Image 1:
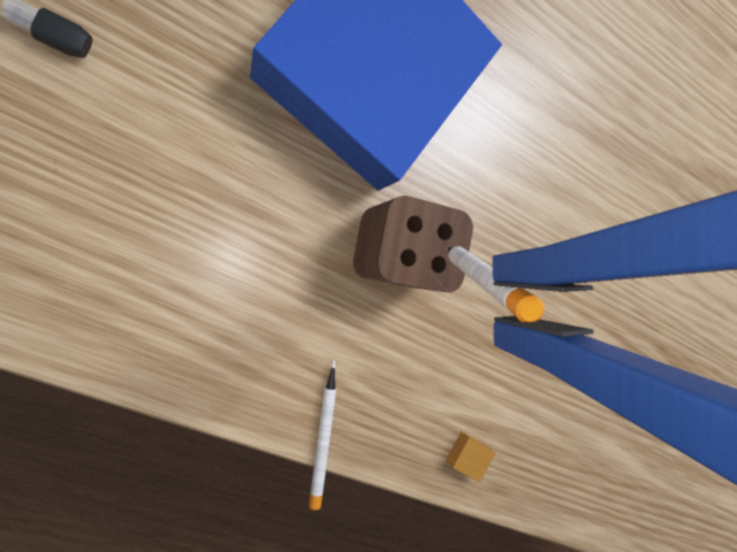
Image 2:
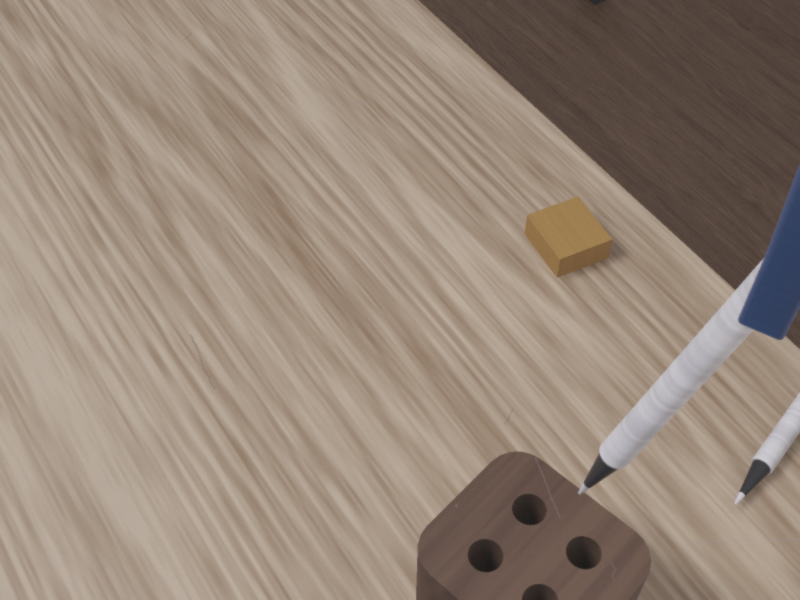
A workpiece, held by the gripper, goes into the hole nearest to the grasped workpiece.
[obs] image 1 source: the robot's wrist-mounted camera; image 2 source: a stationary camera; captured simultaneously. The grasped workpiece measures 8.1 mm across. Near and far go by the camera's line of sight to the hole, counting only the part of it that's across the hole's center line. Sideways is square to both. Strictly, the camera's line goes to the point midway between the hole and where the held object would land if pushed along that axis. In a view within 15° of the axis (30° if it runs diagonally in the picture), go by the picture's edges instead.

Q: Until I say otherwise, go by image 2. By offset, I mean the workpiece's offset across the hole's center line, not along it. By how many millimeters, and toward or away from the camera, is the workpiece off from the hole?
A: 4 mm toward the camera.
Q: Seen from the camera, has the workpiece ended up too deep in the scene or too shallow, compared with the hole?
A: Too shallow
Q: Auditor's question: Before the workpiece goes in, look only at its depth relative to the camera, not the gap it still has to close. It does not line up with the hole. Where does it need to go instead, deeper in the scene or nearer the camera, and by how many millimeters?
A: Deeper in the scene, 4 mm
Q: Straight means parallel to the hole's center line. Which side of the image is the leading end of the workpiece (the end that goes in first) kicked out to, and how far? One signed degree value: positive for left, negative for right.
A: 16°
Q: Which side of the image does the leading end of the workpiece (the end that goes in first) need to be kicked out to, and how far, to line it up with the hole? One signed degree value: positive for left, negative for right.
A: -16°
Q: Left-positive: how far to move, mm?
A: -6 mm
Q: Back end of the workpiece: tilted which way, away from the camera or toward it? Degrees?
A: Away from the camera, 9°
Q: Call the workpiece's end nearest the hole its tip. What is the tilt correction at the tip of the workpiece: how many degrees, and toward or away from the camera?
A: 9° away from the camera
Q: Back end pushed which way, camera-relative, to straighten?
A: Toward the camera.
